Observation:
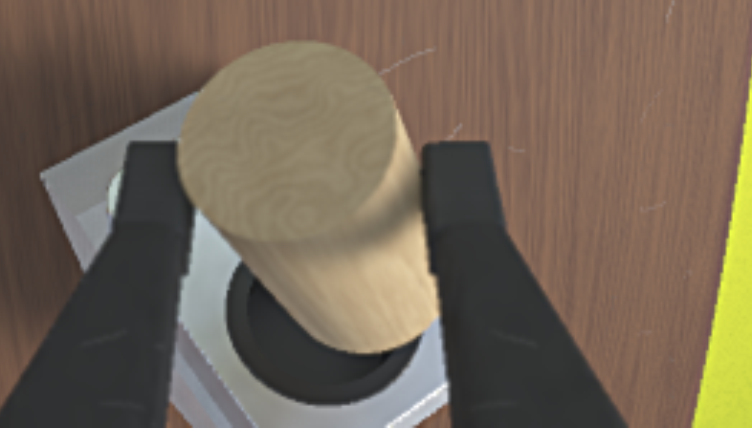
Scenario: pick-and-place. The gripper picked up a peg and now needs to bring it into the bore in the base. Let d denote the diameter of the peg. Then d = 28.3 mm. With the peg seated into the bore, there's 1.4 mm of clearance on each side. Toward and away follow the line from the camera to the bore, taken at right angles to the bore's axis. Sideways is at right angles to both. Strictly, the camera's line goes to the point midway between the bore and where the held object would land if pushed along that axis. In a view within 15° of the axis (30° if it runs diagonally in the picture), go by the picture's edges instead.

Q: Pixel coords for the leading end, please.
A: [368, 271]
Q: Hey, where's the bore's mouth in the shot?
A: [326, 310]
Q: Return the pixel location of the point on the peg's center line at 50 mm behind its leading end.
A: [290, 145]
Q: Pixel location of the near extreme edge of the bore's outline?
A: [286, 373]
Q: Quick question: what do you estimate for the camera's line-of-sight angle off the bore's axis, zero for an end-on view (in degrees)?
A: 18°
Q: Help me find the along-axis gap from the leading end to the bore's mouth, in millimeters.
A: 40 mm
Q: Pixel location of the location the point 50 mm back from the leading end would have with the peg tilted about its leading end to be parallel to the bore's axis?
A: [441, 152]
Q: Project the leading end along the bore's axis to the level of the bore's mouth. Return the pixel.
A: [330, 331]
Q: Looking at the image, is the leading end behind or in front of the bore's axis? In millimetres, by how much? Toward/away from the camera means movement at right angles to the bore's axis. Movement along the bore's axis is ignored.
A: In front, 3 mm
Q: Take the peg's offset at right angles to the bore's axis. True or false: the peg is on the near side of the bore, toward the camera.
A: True
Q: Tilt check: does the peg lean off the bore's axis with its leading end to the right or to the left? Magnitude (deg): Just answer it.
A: Right, 20°
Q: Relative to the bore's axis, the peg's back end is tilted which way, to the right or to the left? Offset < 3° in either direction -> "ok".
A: Left
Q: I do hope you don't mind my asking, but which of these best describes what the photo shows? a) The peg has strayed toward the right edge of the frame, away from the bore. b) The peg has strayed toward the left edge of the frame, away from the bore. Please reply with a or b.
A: a
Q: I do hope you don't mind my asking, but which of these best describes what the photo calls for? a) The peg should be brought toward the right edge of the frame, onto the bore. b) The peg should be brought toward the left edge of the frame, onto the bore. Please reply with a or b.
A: b
